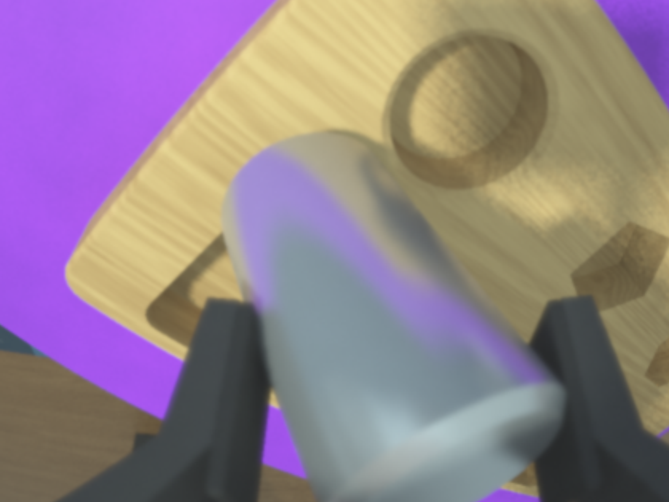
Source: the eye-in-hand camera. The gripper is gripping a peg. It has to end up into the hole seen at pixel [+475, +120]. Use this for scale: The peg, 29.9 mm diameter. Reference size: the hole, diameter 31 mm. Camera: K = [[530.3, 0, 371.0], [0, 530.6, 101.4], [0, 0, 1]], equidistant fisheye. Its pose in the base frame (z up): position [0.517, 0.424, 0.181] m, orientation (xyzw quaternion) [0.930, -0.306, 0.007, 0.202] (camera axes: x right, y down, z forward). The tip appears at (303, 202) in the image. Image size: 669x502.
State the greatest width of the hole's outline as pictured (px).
169 px
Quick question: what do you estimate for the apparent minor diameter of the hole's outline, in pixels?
146 px
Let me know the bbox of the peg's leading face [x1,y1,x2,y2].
[230, 137, 371, 257]
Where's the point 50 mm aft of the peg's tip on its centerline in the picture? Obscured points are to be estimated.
(441, 450)
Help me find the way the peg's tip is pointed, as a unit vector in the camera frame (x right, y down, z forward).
[-0.39, -0.43, 0.82]
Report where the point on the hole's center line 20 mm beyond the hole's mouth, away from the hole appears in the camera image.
(516, 174)
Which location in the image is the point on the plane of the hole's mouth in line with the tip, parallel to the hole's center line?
(302, 188)
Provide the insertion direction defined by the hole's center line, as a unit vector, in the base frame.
[0.00, 0.00, -1.00]
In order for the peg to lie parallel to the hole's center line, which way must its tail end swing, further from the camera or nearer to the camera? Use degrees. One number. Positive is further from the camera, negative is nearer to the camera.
-10
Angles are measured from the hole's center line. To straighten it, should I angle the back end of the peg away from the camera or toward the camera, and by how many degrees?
Toward the camera, 10 degrees
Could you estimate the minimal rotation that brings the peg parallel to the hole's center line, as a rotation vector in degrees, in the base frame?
[-13, -10, 0]
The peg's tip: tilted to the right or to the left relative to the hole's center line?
Left
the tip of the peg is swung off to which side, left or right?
left
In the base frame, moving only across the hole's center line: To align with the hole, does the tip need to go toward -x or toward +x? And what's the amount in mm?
+x, 32 mm
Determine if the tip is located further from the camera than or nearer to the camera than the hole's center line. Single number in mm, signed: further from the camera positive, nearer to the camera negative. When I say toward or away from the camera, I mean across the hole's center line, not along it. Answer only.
1
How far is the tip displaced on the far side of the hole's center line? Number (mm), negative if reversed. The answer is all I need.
1
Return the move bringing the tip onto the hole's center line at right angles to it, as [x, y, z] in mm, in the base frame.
[32.4, -8.5, 0.0]
